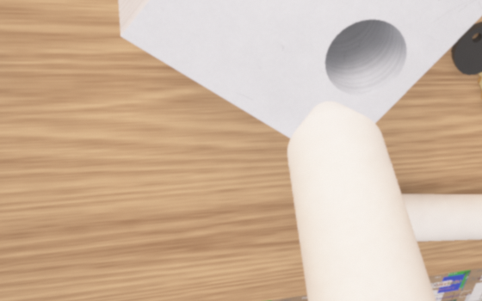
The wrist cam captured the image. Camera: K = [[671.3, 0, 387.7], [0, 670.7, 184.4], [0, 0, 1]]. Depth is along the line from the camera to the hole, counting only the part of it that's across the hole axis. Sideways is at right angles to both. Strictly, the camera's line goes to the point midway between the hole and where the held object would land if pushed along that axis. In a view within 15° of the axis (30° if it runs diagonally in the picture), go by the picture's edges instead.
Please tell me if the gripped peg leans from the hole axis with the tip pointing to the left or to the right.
Right

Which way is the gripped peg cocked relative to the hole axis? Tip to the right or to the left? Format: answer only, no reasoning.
Right

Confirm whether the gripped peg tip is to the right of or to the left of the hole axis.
Left

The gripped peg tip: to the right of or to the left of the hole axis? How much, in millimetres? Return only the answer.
Left, 15 mm

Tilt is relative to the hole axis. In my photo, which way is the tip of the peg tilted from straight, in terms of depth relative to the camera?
Away from the camera

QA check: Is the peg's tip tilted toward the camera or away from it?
The tip is tilted 3° away from the camera.
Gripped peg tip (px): (328, 117)
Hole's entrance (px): (366, 58)
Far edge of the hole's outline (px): (381, 89)
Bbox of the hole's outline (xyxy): [325, 19, 406, 95]
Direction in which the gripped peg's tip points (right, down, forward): [-0.20, -0.65, 0.74]
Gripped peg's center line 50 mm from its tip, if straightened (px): (400, 277)
